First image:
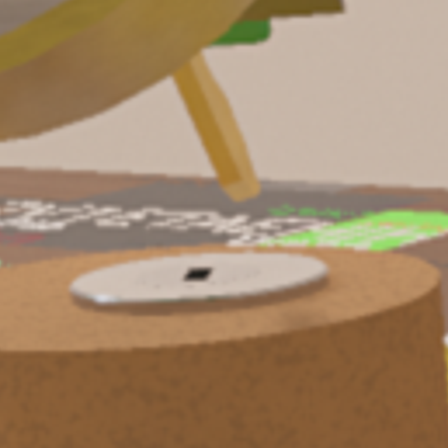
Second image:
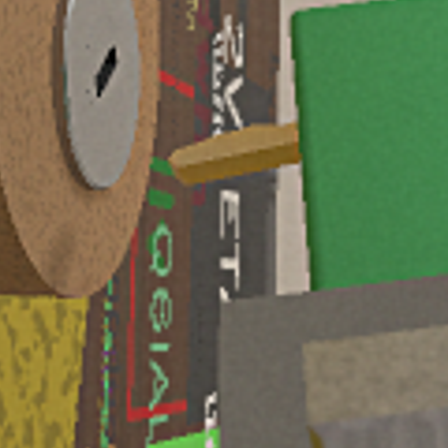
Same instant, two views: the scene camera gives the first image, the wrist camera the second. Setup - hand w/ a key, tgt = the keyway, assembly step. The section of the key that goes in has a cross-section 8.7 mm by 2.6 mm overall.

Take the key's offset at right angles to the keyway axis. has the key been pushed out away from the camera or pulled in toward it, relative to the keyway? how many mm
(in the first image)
pulled in toward the camera, 10.5 mm
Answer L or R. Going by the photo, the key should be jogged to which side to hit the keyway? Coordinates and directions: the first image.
L
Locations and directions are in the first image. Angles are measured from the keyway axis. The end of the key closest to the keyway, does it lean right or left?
It leans right.
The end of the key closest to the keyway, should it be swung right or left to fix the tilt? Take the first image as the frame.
It should be swung left.
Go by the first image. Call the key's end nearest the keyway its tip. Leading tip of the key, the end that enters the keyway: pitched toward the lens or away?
Away
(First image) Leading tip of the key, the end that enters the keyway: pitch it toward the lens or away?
Toward the lens
